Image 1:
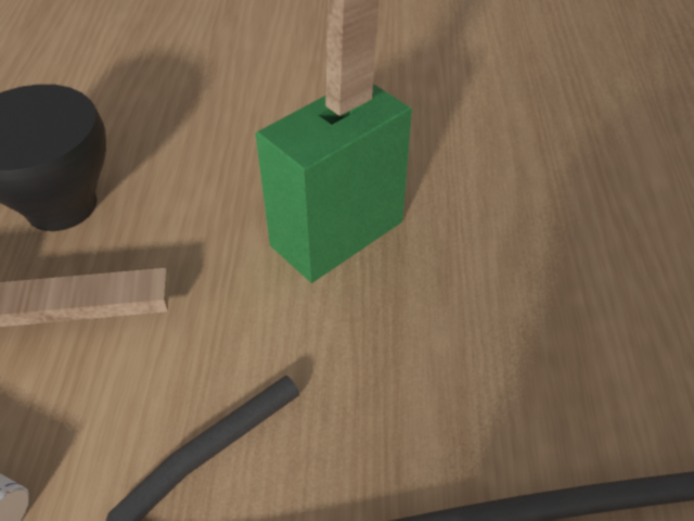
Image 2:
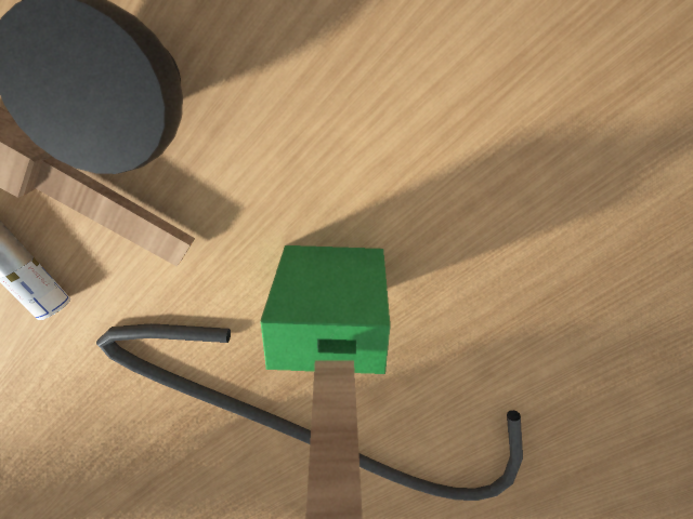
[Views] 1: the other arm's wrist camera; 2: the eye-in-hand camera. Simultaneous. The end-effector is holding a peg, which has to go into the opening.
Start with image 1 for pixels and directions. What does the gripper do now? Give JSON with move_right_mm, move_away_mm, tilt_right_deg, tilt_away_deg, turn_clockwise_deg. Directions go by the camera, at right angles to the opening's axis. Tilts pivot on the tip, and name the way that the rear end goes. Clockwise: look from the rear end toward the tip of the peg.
{"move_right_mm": -2.1, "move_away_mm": 3.1, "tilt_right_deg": -2, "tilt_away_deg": -2, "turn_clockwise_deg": 1}
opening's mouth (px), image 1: x=341, y=110
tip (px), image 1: x=348, y=102
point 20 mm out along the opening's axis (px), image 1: x=340, y=47
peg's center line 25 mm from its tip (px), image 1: x=352, y=16
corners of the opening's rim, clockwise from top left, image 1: x=317, y=115, x=350, y=97, x=364, y=106, x=331, y=125
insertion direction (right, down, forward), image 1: [0.00, 0.65, 0.76]
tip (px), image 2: x=334, y=367
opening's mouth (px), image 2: x=336, y=346
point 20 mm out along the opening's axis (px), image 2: x=333, y=398
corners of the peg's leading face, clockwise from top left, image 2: x=314, y=360, x=353, y=360, x=353, y=373, x=315, y=373
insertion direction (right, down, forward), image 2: [0.03, -0.53, 0.85]
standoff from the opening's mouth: 5 mm
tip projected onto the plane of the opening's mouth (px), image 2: x=335, y=355
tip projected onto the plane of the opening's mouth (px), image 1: x=348, y=117
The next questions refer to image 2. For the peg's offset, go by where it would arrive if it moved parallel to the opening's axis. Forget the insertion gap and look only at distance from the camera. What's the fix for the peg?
Move it toward the camera.
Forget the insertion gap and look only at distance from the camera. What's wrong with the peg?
Too far from the camera.
